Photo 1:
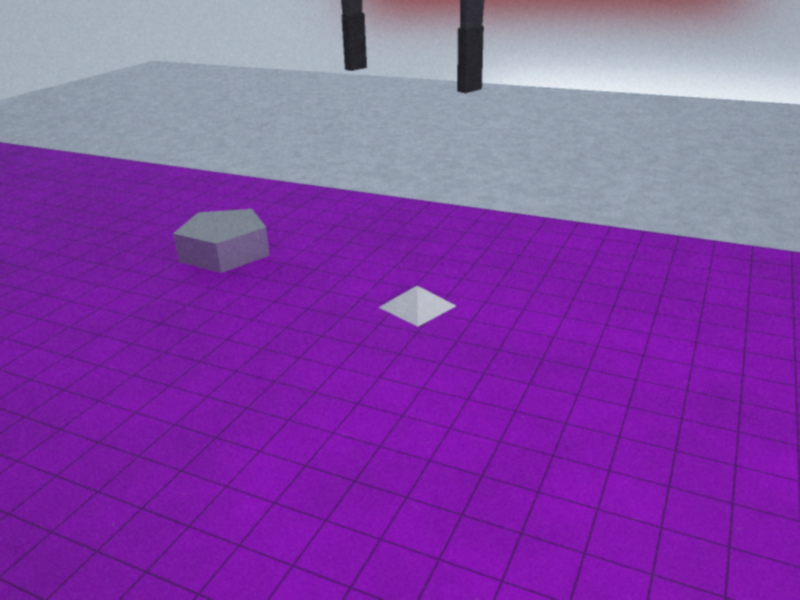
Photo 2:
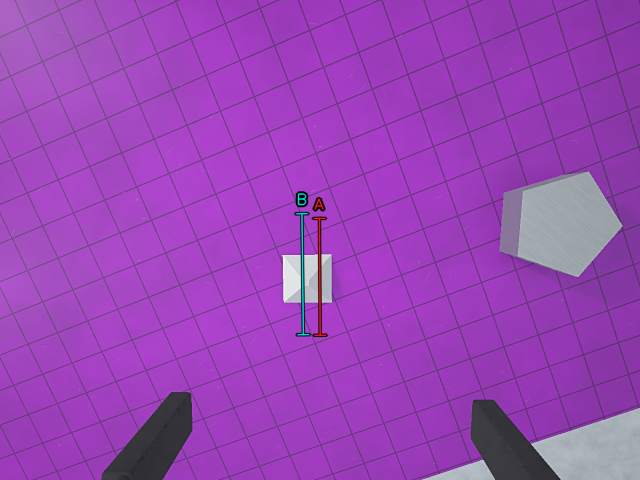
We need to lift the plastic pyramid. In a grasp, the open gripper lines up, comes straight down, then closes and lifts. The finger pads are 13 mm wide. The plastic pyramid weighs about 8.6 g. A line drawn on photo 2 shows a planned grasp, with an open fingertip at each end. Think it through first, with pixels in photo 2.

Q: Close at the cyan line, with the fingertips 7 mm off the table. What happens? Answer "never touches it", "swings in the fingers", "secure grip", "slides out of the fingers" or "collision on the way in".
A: Open fingertips: (301, 213) and (303, 334)
Way in: clear.
The fingers overlap it by 8 mm from their tips.
They meet a corner or a slope.
That's too steep for friction to hold.
Answer: slides out of the fingers
